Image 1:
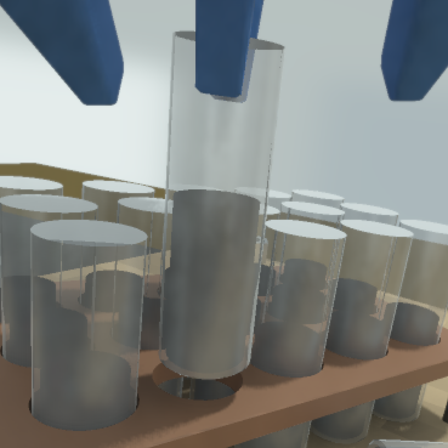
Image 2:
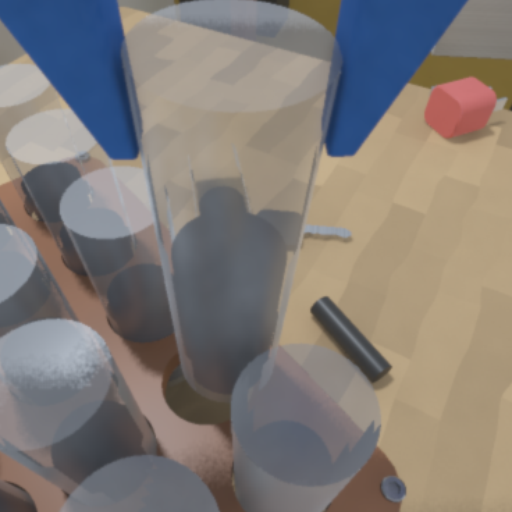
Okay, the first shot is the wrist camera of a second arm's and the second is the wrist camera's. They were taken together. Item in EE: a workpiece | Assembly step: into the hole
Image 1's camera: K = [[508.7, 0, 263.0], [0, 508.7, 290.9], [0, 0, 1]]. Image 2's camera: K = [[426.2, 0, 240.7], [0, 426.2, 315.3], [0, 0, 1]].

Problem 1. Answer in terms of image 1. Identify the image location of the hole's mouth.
(198, 376)
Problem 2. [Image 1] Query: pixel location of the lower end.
(204, 358)
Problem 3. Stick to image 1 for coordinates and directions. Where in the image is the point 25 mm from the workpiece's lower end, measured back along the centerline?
(211, 271)
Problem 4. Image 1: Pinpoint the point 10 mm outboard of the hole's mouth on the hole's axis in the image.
(201, 345)
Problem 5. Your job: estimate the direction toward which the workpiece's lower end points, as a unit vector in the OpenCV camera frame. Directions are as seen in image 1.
[-0.11, 0.93, 0.34]
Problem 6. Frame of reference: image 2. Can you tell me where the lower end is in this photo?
(227, 359)
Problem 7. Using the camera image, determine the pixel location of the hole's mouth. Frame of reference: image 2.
(207, 380)
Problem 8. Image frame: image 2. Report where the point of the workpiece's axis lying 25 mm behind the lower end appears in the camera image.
(228, 308)
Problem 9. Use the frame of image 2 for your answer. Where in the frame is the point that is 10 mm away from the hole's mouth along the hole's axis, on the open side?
(205, 364)
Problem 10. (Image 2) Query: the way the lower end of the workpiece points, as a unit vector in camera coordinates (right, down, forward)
[-0.03, 0.54, 0.84]
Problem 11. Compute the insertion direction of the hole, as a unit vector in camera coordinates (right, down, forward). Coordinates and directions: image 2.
[0.00, 0.56, 0.83]
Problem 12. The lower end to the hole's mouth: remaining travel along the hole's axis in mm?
8.9 mm
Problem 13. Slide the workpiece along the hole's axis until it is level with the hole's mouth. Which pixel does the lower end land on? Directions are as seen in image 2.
(228, 374)
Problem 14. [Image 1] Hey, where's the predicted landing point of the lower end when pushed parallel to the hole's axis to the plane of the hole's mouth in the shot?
(201, 387)
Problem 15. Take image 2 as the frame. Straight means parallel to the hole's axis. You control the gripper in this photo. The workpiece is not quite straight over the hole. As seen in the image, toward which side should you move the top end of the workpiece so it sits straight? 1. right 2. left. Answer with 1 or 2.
2
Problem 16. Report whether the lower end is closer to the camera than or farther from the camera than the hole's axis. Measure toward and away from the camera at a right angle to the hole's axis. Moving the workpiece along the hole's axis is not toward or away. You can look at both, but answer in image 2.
Farther
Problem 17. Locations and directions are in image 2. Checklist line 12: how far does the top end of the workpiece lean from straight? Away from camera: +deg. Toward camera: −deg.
-2°
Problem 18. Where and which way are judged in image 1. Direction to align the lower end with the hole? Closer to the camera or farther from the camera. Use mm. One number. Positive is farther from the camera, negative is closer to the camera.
+6.0
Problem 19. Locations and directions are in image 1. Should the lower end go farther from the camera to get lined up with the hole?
Yes
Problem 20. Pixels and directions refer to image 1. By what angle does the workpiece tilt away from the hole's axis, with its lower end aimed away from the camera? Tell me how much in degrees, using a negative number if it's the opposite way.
+2
